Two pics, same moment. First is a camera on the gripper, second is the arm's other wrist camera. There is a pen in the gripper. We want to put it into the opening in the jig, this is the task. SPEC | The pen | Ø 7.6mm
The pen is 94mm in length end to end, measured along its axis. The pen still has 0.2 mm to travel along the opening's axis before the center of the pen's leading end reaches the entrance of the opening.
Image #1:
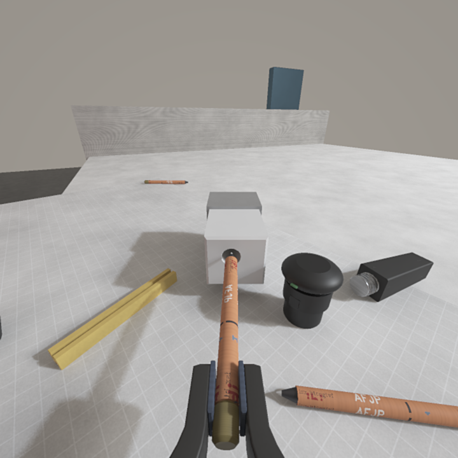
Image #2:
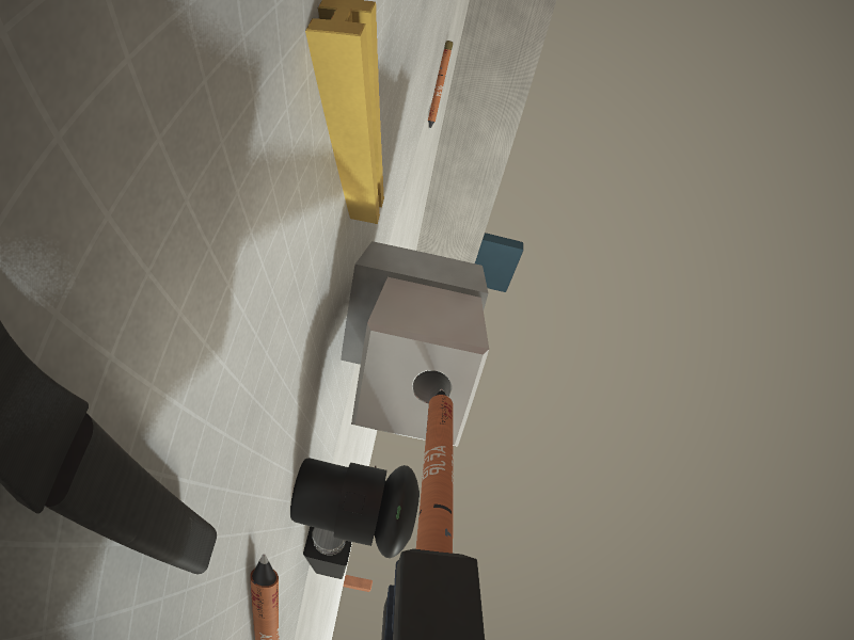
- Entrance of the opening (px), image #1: [231, 256]
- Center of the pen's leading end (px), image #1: [231, 252]
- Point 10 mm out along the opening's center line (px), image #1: [231, 266]
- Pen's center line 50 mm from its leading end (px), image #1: [229, 314]
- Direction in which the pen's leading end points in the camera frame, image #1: [0.04, -0.46, 0.89]
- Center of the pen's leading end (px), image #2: [441, 389]
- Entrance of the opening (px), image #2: [431, 387]
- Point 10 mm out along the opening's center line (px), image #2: [430, 404]
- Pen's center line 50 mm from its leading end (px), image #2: [436, 496]
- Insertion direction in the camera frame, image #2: [0.06, -0.40, 0.92]
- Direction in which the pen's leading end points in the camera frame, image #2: [0.05, -0.37, 0.93]
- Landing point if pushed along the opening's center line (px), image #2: [441, 389]
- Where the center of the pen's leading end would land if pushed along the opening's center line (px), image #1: [231, 252]
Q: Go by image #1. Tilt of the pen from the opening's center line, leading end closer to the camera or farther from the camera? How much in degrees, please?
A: 0.0 degrees
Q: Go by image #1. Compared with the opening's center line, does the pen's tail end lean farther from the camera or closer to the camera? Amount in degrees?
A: 0.0 degrees
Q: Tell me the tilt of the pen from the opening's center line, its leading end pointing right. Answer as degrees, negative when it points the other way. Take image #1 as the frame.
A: 2.0
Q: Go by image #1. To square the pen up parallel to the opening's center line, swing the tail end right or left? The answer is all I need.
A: Right
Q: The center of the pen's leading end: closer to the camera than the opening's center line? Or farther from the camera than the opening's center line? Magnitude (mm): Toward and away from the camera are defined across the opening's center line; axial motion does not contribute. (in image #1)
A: Closer, 3.3 mm
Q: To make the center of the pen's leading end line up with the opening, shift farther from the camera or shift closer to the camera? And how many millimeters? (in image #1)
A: Farther, 3.3 mm
